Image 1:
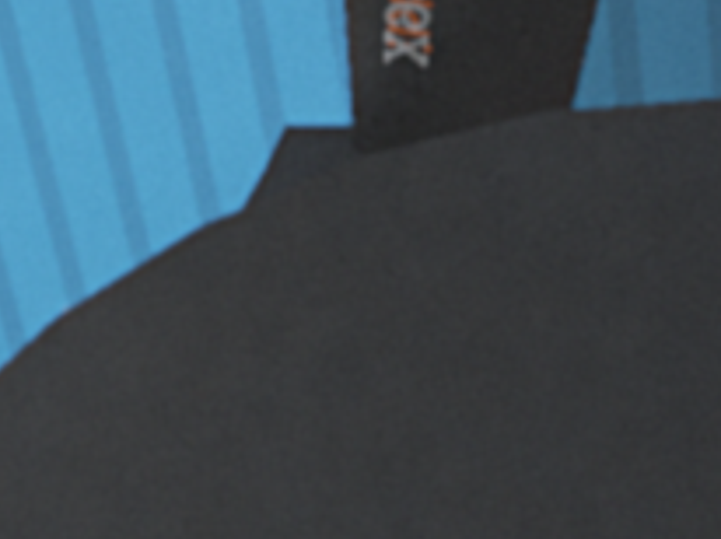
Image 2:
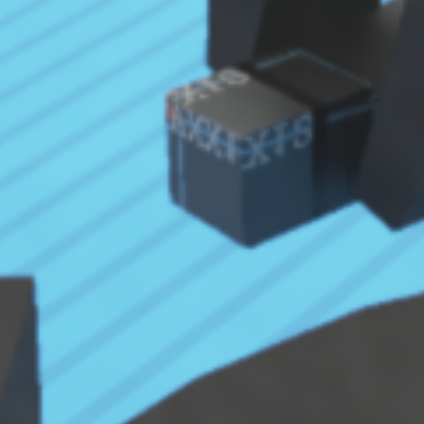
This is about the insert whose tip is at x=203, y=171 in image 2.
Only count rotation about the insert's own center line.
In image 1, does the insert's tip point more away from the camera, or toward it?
away
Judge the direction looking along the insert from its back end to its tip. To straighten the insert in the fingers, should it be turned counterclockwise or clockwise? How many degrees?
counterclockwise, 16°
